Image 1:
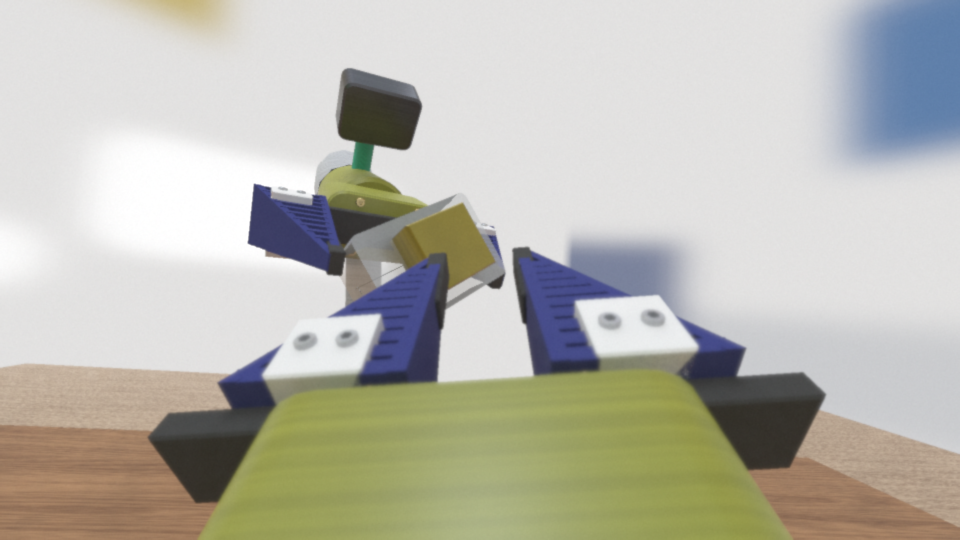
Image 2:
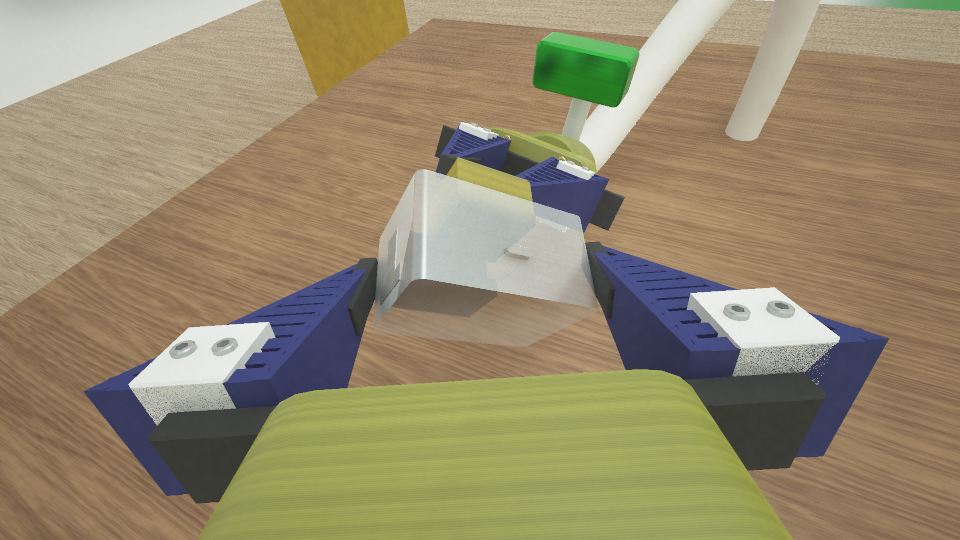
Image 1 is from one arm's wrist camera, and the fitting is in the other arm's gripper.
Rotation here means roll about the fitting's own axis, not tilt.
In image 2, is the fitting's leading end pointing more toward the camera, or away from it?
Away

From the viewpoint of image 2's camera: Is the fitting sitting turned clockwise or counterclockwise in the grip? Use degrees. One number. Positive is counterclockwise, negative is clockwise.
-31

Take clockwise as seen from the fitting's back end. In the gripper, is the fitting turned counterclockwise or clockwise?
Clockwise

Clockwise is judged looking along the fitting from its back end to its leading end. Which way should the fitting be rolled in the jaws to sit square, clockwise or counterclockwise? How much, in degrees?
Counterclockwise, 31°
